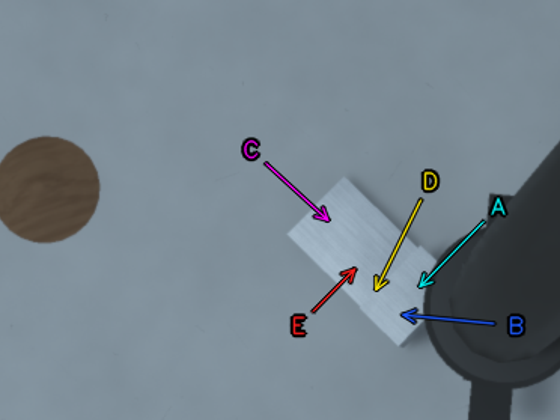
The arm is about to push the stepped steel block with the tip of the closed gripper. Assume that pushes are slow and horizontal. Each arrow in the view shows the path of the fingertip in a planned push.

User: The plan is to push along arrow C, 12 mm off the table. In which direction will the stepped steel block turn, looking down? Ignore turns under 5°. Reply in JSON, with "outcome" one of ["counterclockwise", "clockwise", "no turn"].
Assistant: {"outcome": "no turn"}
